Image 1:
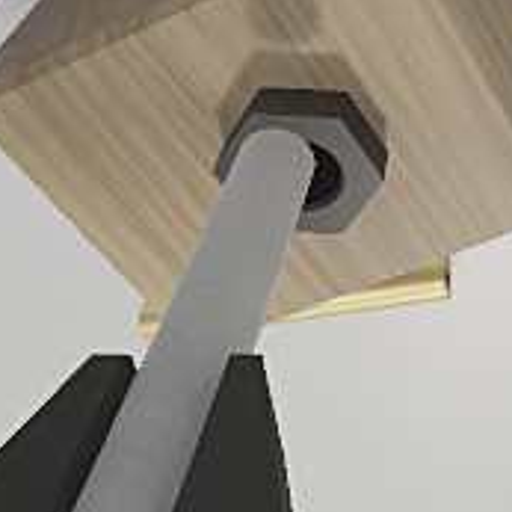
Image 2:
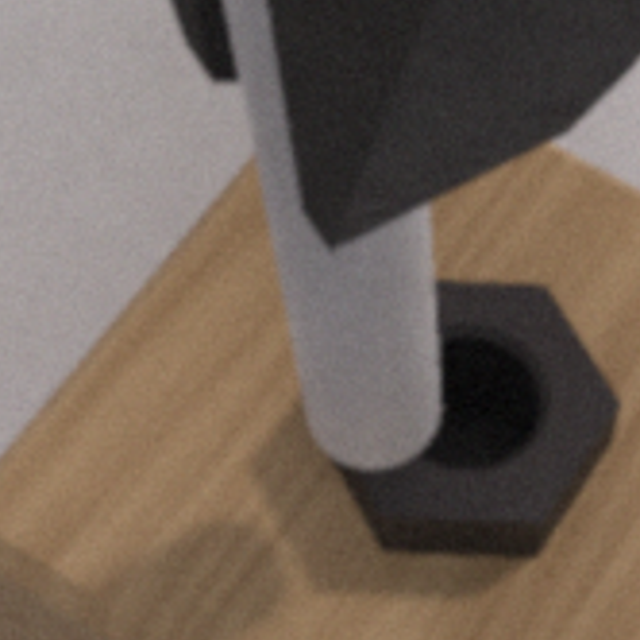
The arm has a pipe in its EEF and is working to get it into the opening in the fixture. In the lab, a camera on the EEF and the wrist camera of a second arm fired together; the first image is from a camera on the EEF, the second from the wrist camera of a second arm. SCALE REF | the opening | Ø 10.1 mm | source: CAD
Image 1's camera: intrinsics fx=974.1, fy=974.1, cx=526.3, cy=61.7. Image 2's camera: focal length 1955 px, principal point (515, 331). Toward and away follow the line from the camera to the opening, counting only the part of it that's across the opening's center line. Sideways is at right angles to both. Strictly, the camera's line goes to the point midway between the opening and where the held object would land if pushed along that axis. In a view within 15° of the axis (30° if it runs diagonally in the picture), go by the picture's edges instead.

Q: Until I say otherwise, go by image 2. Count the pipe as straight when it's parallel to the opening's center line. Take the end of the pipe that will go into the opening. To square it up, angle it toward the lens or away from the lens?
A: Toward the lens
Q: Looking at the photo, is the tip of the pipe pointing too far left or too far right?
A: It's pointing too far right.
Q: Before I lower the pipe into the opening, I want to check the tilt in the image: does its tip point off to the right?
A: Yes
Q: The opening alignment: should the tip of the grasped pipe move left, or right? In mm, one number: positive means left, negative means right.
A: -6.2
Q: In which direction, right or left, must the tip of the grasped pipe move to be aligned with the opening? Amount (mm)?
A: 6.2 mm right
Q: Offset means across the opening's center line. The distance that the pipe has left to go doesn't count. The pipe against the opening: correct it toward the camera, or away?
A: away
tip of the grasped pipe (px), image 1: (277, 160)
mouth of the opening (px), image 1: (298, 176)
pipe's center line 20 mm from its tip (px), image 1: (231, 276)
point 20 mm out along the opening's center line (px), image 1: (265, 293)
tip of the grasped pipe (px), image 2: (373, 407)
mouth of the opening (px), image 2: (467, 396)
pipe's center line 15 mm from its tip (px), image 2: (359, 296)
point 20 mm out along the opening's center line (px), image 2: (477, 238)
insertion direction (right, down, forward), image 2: [-0.05, 0.50, 0.87]
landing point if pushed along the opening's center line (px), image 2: (374, 453)
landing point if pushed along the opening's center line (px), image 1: (287, 126)
